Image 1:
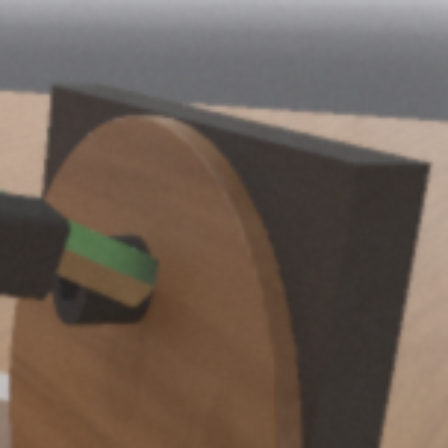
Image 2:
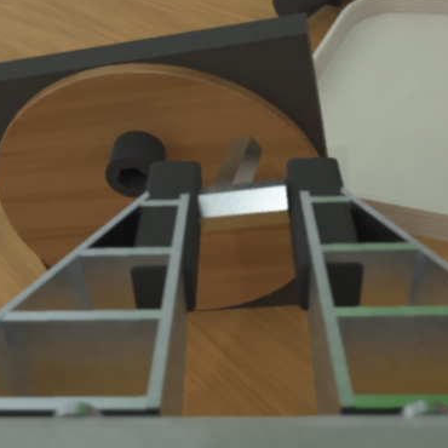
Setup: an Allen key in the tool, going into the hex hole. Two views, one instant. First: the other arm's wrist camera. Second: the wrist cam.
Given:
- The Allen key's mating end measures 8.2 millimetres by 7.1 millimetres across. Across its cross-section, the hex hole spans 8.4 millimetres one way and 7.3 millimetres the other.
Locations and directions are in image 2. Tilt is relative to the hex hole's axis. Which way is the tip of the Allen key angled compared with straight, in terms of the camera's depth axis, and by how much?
Away from the camera, 22°
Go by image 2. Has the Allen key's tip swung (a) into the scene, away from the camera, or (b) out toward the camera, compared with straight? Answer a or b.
a
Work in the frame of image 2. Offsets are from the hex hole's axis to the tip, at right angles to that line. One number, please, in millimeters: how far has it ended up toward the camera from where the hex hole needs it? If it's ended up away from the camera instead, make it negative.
+19.0 mm
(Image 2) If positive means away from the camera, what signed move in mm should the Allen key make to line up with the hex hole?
+19.0 mm
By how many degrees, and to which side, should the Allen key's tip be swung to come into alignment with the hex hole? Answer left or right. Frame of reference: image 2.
8 degrees, left
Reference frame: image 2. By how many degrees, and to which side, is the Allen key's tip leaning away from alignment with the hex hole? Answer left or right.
8 degrees, right
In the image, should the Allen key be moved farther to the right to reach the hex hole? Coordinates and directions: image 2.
No
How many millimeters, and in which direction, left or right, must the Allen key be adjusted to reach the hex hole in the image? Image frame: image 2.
26.2 mm, left
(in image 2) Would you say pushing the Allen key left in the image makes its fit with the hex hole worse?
No
